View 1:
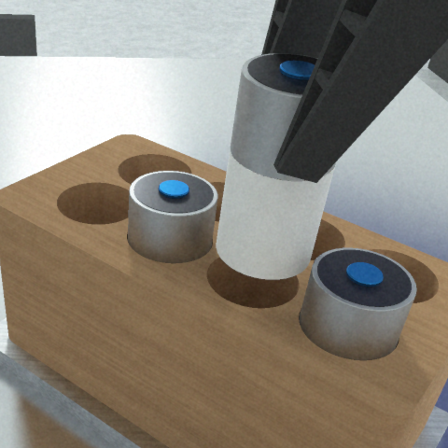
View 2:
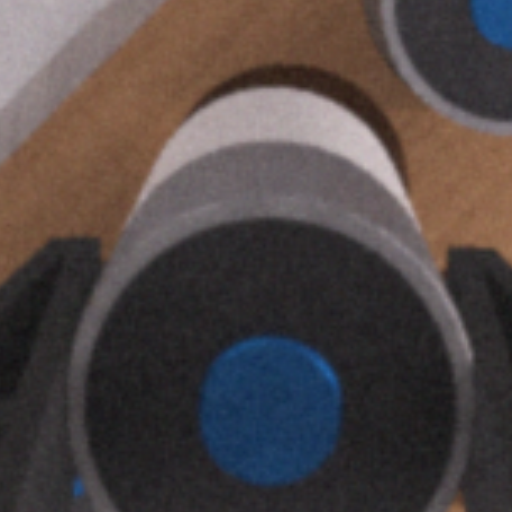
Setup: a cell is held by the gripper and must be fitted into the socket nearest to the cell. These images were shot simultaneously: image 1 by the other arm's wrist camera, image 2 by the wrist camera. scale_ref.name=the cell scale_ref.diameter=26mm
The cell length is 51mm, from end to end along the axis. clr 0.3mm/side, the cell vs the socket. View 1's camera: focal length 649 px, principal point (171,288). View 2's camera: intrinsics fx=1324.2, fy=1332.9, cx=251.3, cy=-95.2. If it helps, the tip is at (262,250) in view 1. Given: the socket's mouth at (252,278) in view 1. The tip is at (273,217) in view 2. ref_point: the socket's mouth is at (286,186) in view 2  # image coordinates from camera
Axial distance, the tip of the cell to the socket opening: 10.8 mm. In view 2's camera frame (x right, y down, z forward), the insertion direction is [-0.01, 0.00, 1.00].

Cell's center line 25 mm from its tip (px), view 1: (279,170)
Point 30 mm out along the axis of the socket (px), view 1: (269,186)
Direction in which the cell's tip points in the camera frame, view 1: [-0.07, 0.77, 0.64]
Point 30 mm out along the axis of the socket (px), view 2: (297,260)
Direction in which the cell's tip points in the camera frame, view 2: [0.02, 0.00, 1.00]
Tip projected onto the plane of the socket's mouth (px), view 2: (271,194)
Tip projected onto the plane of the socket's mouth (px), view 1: (257,281)

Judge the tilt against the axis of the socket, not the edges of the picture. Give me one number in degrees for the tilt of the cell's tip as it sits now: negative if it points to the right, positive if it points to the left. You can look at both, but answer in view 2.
-1.6°

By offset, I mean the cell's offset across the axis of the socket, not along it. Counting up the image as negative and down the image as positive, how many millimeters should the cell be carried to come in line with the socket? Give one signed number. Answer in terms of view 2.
-0.8 mm

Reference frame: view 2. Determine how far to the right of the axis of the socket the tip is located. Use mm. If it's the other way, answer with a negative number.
-1.6

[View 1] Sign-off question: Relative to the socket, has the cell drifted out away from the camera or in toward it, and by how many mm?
In toward the camera, 1.2 mm

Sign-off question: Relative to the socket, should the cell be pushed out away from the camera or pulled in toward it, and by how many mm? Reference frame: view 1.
Out away from the camera, 1.2 mm

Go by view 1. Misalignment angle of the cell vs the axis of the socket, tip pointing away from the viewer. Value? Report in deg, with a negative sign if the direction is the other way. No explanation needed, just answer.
1.4

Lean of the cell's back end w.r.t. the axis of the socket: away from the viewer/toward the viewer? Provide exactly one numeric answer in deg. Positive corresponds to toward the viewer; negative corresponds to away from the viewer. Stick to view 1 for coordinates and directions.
1.4
